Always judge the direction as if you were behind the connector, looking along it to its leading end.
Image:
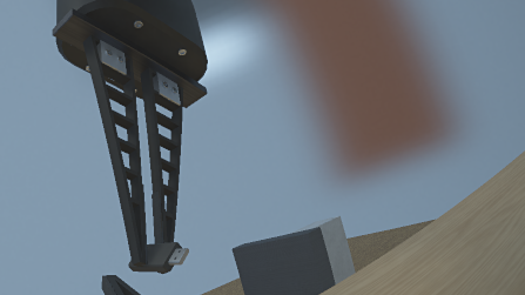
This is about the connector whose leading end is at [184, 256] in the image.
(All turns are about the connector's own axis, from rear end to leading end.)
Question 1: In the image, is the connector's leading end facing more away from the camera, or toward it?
Toward
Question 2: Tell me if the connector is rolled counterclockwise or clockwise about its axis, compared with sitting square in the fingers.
Counterclockwise
